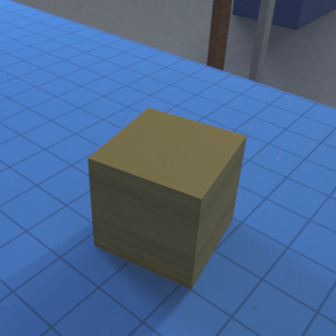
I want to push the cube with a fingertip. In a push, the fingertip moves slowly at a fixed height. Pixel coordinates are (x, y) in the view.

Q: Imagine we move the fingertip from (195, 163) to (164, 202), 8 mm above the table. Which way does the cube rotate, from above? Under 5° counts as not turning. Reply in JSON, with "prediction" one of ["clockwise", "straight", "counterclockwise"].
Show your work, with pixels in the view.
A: In the view, it goes mostly down.
The center of mass is at (168, 192). Projected to the push's height, it's at (166, 217).
The push's line passes left of the center of mass.
Pushing down, left of the center of mass, turns it counterclockwise.
Answer: {"prediction": "counterclockwise"}
